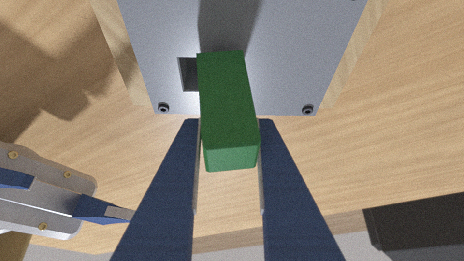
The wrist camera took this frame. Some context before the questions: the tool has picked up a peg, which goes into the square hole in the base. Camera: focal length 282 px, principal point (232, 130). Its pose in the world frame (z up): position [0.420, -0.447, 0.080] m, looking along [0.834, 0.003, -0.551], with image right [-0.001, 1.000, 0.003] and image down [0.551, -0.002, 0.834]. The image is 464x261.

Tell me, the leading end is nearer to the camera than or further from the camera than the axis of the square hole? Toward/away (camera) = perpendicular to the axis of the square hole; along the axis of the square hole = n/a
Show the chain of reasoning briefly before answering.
Leading end at (219, 66), square hole at (204, 75)
Gap along the axis ≈ 4.6 mm
Pushed straight in, it lands at (220, 58)
Its miss has a component of 18.3 px nearer to the camera
Scale that way ≈ 1.76 px/mm
Offset = 18.3 / 1.76 = 10.4 mm
So: nearer
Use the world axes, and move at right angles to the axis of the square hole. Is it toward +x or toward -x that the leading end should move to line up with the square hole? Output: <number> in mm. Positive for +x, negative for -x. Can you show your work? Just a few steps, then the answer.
Move to the right ≈ -6.3 mm, along [0.10, 1.00, 0.00]
Move further from the camera ≈ 10.4 mm, along [1.00, -0.10, 0.00]
x: -6.3 × 0.1 + 10.4 × 1.0 = 9.8 mm
So: 9.8
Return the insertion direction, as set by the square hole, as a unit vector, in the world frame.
[0.00, 0.00, -1.00]
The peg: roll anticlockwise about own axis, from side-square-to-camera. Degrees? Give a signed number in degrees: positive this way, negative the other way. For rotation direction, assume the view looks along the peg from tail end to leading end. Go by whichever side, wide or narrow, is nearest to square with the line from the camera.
-4
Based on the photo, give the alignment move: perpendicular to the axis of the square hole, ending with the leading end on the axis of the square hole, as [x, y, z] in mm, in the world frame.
[9.8, -7.2, 0.0]
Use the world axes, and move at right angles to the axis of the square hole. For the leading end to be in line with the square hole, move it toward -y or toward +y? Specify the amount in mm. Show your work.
Move to the right ≈ -6.3 mm, along [0.10, 1.00, 0.00]
Move further from the camera ≈ 10.4 mm, along [1.00, -0.10, 0.00]
y: -6.3 × 1.0 + 10.4 × -0.1 = -7.3 mm
So: -y, 7.3 mm
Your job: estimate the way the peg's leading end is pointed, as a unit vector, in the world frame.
[0.01, -0.11, -0.99]
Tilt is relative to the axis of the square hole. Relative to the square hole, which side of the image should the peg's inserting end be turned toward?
Right
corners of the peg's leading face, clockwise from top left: (199, 53), (239, 50), (237, 78), (202, 81)
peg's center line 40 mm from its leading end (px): (231, 155)
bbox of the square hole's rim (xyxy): [178, 58, 227, 91]
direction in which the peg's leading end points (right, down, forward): [-0.11, -0.83, 0.55]
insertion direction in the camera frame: [0.00, -0.83, 0.55]
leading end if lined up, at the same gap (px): (203, 83)
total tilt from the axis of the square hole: 6°
